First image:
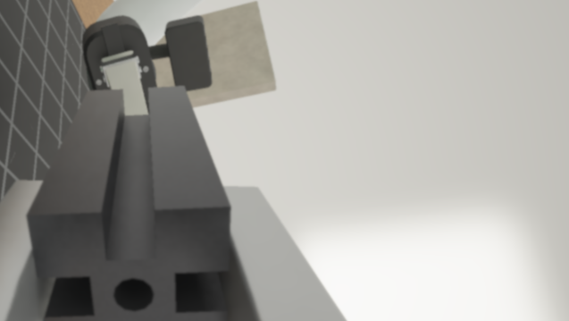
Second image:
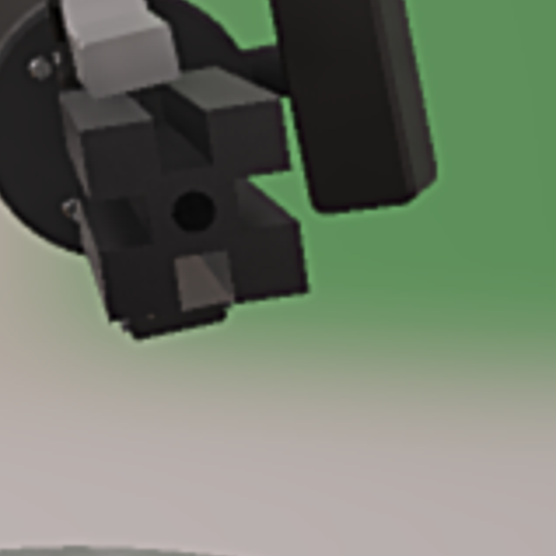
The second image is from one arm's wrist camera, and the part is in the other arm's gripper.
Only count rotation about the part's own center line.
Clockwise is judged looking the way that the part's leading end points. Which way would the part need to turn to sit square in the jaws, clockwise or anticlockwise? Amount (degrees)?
clockwise, 5°

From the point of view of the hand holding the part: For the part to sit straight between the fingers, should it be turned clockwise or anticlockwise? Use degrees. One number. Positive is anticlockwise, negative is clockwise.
-5

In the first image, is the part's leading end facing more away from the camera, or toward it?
away

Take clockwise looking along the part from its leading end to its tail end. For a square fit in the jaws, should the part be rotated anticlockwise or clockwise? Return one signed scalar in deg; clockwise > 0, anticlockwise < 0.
-5

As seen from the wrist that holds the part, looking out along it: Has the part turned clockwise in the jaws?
no
